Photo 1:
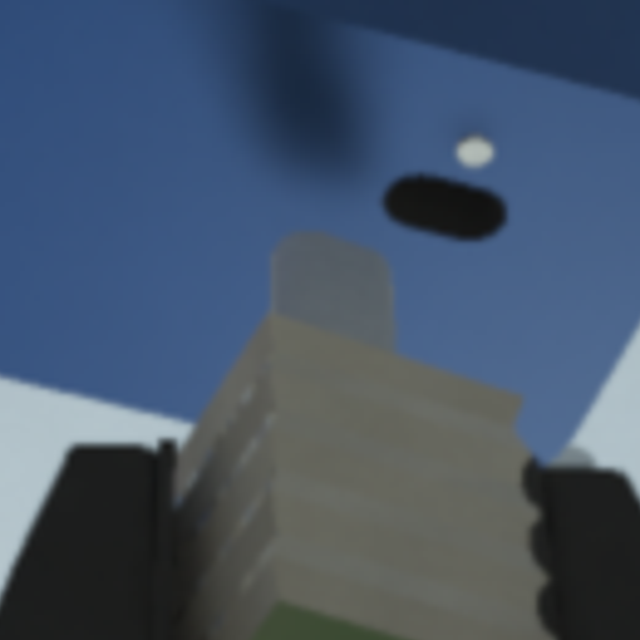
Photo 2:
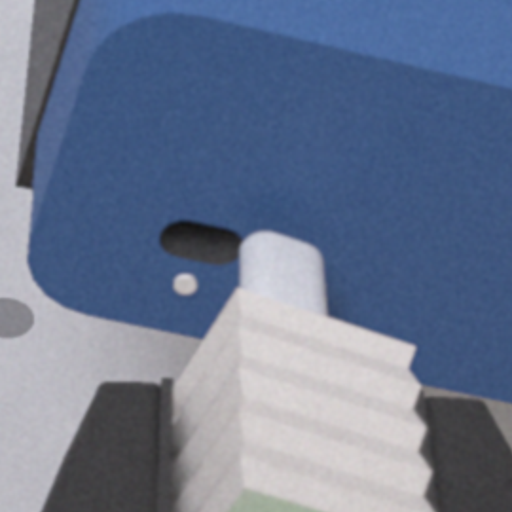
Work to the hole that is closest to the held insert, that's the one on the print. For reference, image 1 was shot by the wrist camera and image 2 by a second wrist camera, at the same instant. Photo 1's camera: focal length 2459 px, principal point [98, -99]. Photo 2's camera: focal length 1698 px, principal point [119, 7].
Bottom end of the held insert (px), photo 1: [331, 263]
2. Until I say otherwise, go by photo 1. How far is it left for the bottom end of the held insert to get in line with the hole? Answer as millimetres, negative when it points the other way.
-6.9
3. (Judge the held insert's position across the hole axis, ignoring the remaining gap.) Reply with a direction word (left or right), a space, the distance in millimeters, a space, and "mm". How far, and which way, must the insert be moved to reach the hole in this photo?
right 6.9 mm
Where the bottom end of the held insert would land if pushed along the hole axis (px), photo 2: [278, 228]
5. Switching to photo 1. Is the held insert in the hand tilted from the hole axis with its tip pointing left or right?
Left
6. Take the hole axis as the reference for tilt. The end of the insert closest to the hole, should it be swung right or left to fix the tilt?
It should be swung right.
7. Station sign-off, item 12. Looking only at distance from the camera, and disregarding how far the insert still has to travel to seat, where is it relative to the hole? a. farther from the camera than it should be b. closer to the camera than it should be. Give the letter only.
a
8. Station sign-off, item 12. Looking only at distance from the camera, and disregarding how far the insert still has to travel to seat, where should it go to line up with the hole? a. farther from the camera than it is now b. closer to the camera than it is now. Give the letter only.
b
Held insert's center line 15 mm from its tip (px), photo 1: [339, 454]
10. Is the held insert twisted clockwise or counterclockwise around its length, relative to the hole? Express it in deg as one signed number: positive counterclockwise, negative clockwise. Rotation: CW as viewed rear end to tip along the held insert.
-7
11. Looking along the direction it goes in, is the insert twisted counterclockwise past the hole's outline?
No.
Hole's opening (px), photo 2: [201, 242]
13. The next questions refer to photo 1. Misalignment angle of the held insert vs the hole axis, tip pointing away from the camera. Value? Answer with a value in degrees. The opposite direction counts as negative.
1
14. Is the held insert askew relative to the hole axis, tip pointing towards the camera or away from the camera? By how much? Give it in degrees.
1 degree away
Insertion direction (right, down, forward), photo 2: [0.02, -0.57, 0.82]
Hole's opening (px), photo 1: [445, 207]
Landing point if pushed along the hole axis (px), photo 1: [331, 224]
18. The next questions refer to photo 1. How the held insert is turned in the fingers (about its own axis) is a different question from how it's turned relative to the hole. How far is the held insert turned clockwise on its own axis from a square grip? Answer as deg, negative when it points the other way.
21
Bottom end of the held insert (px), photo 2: [281, 254]
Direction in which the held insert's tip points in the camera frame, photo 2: [0.05, -0.58, 0.81]
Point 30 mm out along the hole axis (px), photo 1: [468, 616]
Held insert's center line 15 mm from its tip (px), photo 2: [287, 386]
